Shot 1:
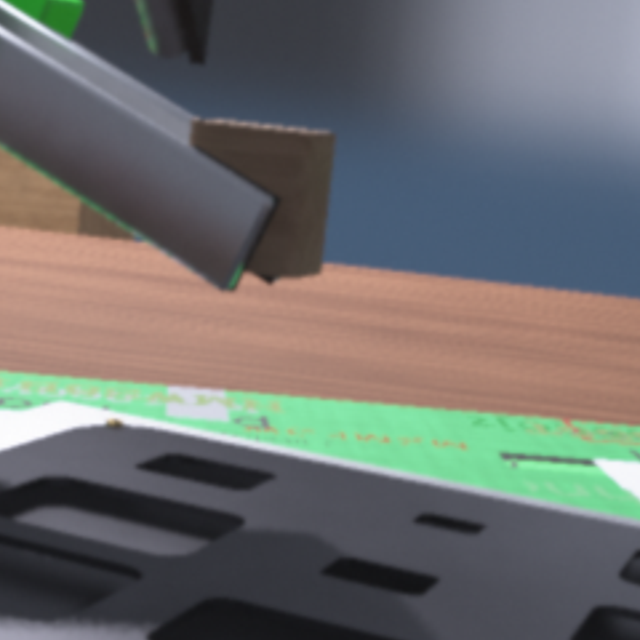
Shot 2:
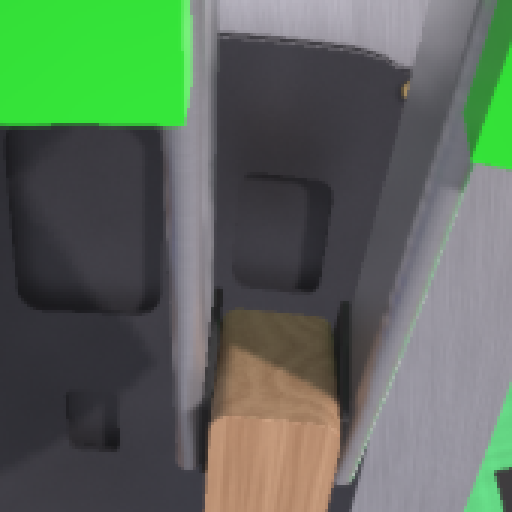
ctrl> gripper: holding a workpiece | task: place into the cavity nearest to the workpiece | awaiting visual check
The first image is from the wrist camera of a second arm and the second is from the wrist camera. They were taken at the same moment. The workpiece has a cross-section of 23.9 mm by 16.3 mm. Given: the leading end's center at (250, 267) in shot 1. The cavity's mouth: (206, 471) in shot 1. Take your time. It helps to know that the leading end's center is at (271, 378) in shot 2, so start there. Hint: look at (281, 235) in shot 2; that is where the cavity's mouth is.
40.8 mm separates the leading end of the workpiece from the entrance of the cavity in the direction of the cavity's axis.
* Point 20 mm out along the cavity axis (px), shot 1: (215, 370)
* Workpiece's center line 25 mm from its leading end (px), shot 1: (263, 132)
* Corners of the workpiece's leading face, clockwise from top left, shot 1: (173, 261), (212, 256), (325, 273), (292, 279)
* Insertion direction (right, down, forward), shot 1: [-0.10, 0.97, 0.21]
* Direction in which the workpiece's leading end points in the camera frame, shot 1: [-0.10, 0.97, 0.21]
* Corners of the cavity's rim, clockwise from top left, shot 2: (239, 171), (335, 181), (318, 296), (230, 286)
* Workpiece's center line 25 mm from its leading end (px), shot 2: (268, 486)
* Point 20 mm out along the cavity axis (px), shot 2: (281, 284)
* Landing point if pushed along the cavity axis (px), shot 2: (273, 260)
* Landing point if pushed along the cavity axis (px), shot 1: (230, 477)

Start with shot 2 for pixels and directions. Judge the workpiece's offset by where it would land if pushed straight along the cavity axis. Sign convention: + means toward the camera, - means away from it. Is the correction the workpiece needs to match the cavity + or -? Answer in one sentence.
The correction is +.

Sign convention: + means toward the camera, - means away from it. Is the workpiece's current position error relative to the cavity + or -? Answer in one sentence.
The error is -.

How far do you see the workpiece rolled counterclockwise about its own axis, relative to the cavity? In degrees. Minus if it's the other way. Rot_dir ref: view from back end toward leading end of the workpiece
1

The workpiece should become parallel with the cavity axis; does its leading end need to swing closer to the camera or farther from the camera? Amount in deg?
0 deg

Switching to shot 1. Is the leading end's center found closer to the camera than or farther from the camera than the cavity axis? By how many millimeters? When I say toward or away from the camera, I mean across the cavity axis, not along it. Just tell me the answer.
Closer, 3 mm

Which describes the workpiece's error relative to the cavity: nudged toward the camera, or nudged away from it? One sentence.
It's nudged toward the camera.
